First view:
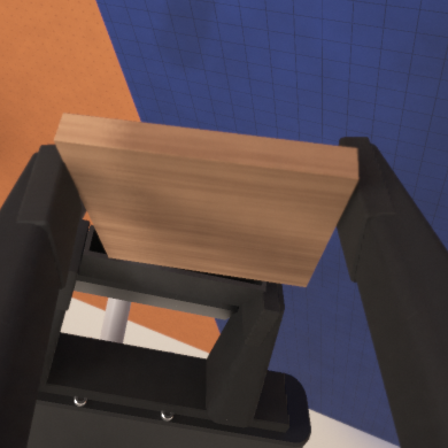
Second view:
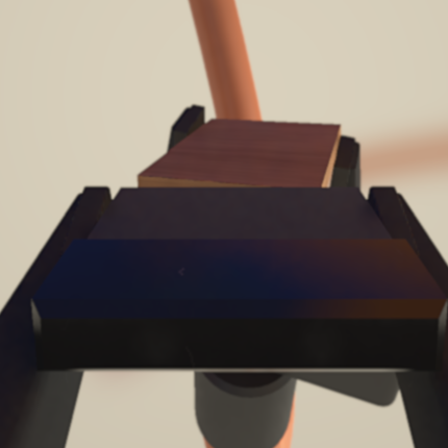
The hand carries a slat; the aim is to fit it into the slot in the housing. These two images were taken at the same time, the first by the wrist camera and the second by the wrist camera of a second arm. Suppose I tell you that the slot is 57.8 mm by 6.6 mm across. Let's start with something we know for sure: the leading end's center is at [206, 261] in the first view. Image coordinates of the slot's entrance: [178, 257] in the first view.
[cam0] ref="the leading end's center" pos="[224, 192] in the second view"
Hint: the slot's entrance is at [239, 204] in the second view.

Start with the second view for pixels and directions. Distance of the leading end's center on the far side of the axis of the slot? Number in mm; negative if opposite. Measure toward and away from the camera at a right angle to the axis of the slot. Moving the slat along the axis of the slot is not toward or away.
+5
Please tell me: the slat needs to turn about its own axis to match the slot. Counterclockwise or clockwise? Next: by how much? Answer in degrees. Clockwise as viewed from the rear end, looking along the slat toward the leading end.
1.4° counterclockwise
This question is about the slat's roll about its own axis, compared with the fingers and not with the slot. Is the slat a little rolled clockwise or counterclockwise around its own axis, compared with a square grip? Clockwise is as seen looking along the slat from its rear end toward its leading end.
Clockwise
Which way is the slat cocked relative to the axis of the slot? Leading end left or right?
Left
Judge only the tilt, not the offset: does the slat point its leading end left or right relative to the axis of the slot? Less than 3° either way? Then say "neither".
Left
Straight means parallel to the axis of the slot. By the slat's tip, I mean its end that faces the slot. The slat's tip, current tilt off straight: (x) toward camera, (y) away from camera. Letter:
y
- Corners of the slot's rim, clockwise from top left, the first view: [93, 229], [263, 264], [262, 285], [88, 250]
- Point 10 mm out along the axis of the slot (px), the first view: [185, 250]
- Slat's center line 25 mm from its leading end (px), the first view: [206, 231]
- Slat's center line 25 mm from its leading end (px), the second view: [245, 164]
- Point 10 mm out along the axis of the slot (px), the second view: [239, 190]
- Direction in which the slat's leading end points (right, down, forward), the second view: [-0.27, 0.20, -0.94]
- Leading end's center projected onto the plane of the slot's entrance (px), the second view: [221, 221]
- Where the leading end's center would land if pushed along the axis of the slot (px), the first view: [190, 275]
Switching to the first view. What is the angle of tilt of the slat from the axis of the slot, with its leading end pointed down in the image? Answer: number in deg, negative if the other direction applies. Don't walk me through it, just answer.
+3.9
